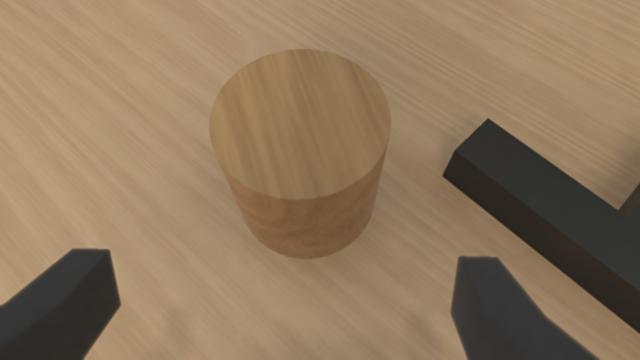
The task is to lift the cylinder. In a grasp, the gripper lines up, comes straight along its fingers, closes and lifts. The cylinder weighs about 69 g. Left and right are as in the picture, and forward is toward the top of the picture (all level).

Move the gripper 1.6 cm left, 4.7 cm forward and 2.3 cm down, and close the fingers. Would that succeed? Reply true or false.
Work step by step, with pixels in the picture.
Open fingertips: [129, 149] and [361, 152]
Their height above the table: 4.1 cm
Way in: a finger hits the cylinder at [365, 173].
Answer: false
